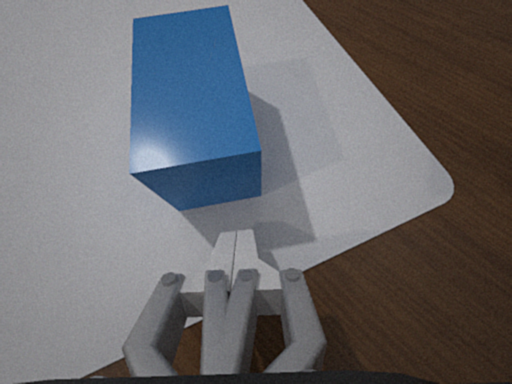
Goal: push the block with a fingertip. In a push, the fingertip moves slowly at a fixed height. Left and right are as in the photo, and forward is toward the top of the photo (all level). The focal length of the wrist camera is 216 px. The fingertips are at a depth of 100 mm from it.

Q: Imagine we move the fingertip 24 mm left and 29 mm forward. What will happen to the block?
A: It slides, and turns clockwise by about 10° (seen from above).

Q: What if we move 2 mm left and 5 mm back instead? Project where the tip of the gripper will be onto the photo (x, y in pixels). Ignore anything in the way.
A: [232, 251]
